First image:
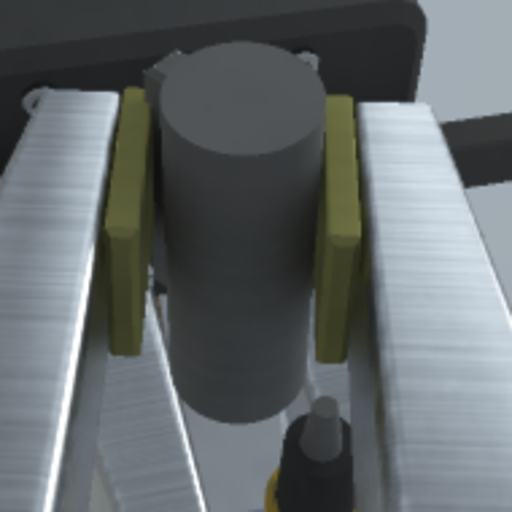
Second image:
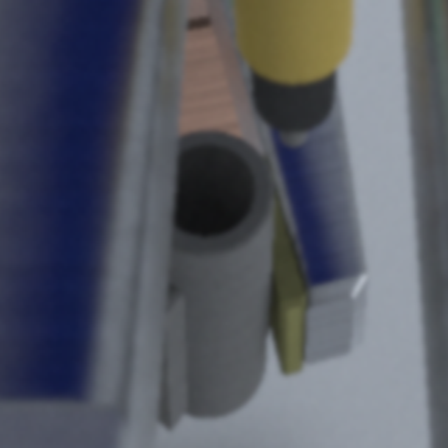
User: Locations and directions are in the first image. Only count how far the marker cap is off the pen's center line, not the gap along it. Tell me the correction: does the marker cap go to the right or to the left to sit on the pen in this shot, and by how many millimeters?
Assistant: To the right, 8 millimeters
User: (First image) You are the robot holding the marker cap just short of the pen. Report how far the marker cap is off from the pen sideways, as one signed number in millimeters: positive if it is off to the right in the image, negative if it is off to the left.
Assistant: -8 mm
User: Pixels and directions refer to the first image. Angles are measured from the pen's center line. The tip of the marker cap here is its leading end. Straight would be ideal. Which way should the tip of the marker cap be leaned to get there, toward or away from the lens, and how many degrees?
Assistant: Toward the lens, 3°
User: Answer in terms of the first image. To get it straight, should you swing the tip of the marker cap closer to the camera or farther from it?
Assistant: closer
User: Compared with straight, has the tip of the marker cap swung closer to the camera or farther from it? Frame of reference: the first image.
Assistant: farther
